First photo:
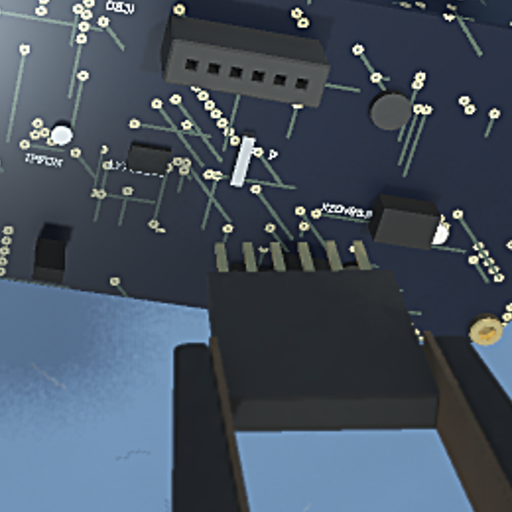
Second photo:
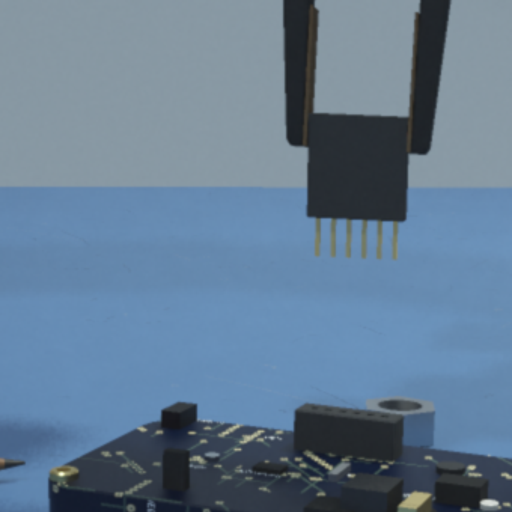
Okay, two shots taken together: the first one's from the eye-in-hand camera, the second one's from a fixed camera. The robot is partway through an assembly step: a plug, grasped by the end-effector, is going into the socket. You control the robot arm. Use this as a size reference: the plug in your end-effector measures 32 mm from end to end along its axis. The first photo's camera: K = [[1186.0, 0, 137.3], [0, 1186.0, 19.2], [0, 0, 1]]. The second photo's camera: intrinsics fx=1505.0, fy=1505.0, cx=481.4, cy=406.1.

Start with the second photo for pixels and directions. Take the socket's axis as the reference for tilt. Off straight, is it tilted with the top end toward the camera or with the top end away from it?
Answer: Top away
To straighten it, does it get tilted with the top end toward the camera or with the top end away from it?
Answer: Top toward
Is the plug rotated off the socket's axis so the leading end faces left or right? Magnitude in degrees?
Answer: 1 degree right
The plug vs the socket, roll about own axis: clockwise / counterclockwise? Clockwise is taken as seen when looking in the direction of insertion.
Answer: counterclockwise
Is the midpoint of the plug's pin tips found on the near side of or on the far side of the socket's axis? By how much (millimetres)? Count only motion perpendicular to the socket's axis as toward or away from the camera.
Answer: 6 mm to the near side
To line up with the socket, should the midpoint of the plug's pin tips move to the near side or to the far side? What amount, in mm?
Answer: 6 mm to the far side
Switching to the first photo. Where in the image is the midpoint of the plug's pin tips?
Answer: (288, 245)
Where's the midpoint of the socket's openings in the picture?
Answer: (247, 75)
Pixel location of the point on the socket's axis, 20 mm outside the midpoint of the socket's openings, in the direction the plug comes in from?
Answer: (264, 139)
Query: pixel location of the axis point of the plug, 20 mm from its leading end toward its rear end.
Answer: (313, 343)
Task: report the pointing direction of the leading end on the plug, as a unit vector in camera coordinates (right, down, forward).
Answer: [-0.02, -0.37, 0.93]
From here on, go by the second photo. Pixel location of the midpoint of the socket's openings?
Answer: (349, 411)
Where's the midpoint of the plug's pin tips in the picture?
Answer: (355, 258)
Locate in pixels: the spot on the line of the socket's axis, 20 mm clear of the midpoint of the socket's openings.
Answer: (352, 328)
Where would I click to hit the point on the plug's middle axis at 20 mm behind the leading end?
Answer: (358, 168)
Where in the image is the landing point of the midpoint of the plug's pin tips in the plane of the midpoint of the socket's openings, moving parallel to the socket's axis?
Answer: (350, 418)
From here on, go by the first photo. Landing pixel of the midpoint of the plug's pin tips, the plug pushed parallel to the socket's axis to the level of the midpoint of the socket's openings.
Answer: (252, 107)
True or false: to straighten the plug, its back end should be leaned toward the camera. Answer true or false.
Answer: false
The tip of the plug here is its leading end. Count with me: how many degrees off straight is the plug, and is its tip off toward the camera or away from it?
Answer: 2 degrees, away from the camera.
